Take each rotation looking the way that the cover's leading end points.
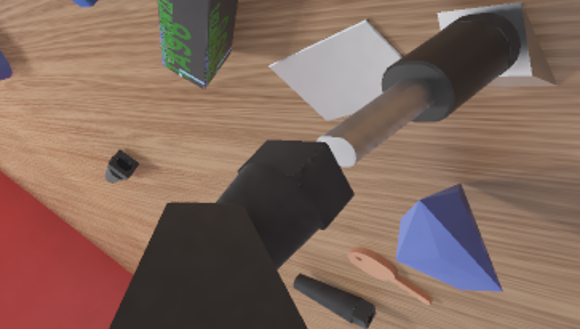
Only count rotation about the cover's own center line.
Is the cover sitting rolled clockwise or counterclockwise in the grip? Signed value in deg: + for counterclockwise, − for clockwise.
+33
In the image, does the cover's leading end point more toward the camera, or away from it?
Away
